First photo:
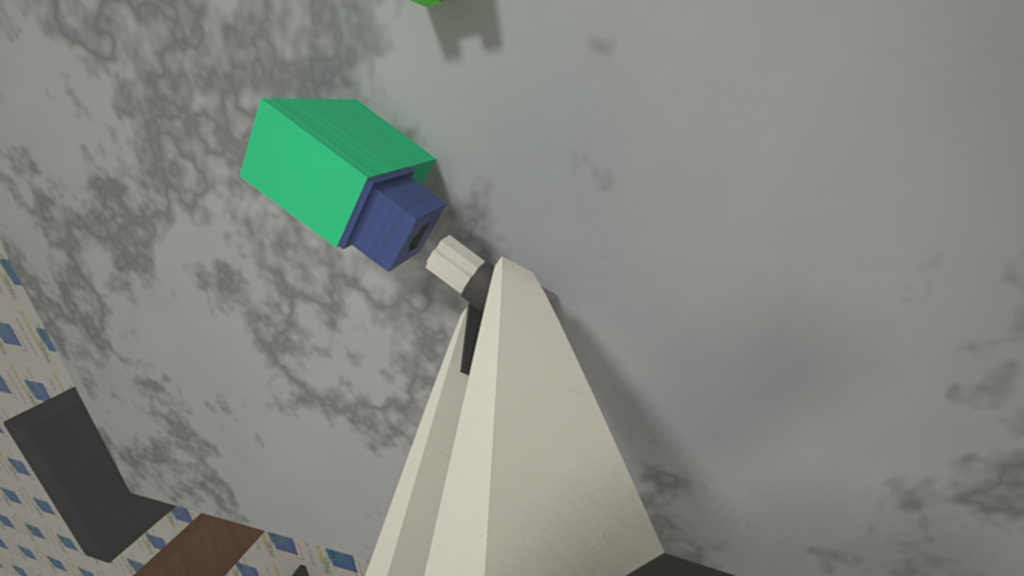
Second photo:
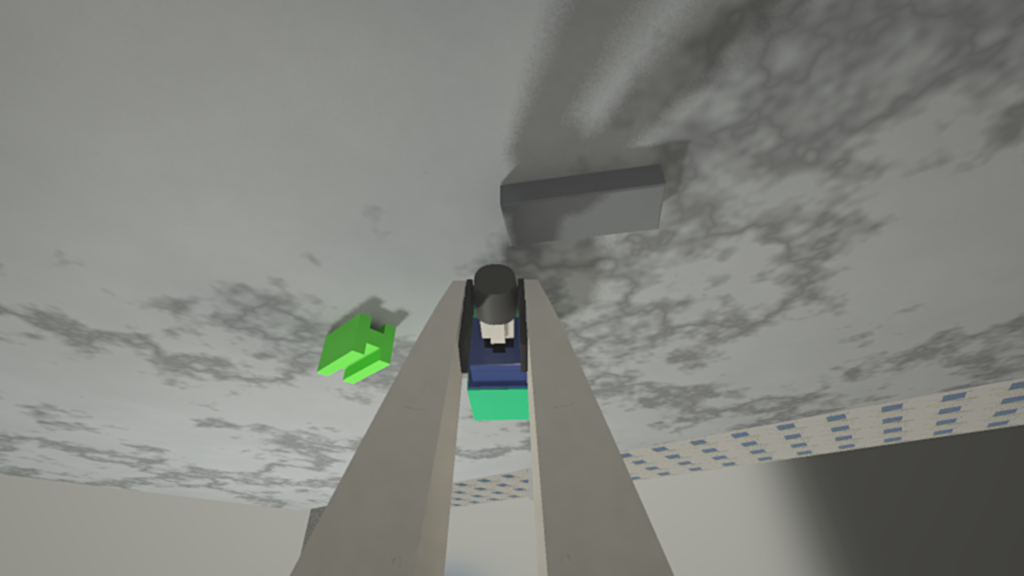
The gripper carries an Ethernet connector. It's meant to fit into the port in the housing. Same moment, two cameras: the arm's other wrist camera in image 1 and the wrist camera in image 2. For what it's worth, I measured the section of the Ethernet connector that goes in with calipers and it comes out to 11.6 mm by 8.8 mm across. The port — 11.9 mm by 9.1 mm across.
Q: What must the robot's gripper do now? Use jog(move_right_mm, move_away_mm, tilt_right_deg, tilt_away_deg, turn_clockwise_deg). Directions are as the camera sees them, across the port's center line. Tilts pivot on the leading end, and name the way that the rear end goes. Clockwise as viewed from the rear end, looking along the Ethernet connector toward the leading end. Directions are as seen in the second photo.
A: jog(0.1, 0.0, 0, 0, 0)
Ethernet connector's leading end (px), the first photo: (437, 250)
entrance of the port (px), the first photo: (418, 237)
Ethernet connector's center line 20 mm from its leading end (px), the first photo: (485, 286)
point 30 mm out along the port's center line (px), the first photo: (491, 291)
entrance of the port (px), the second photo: (498, 339)
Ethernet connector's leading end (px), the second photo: (498, 330)
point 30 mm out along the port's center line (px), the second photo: (496, 297)
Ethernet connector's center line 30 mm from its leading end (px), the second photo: (495, 284)
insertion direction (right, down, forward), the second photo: [0.01, 0.58, 0.82]
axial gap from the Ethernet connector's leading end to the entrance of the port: 7.5 mm
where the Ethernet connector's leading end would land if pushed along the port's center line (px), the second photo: (498, 340)
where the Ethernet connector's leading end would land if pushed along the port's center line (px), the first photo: (419, 237)
